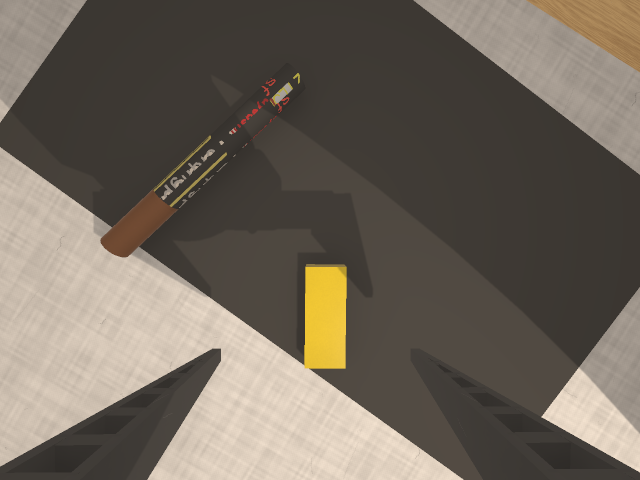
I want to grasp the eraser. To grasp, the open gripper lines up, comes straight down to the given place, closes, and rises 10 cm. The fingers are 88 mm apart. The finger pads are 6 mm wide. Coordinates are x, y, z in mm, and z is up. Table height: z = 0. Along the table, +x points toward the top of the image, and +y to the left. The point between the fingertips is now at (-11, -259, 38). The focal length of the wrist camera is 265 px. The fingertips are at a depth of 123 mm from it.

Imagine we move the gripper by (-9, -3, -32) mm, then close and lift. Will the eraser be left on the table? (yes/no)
no
